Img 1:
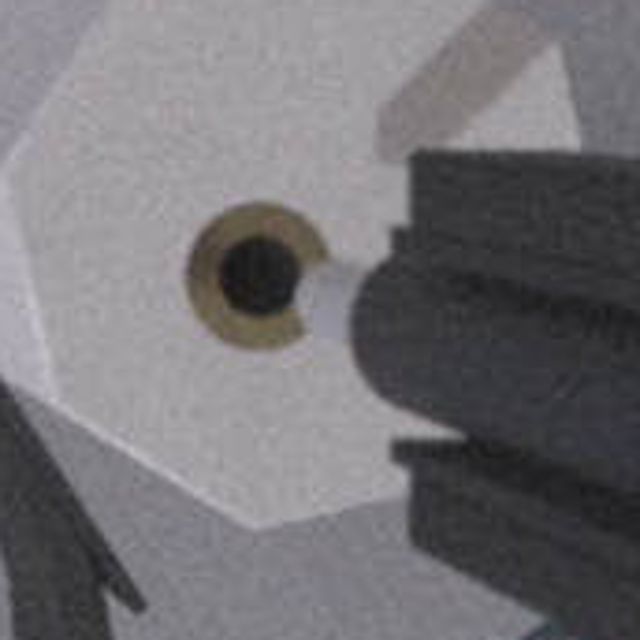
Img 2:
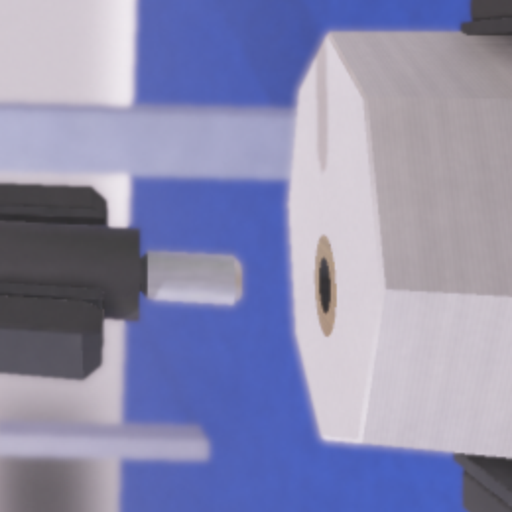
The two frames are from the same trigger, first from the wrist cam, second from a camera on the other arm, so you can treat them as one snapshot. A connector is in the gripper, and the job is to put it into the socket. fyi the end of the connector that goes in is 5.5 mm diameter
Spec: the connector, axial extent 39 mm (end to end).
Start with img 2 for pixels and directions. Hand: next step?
It's lined up and straight, so slide it straight in.

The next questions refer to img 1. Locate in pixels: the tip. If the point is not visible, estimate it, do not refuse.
(329, 297)

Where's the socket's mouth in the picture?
(259, 276)

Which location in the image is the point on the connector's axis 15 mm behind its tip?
(480, 342)

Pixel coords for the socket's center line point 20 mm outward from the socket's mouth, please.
(436, 329)

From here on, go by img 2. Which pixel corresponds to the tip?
(240, 280)

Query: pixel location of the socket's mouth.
(325, 285)

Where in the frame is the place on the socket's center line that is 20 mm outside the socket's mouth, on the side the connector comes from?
(139, 274)

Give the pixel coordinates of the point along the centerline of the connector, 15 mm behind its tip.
(105, 272)

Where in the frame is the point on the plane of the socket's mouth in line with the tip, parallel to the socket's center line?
(325, 285)

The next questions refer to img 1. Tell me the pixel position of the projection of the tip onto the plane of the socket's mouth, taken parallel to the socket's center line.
(259, 276)

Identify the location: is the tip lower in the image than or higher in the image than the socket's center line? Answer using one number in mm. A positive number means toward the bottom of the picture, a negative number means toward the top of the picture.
0.0
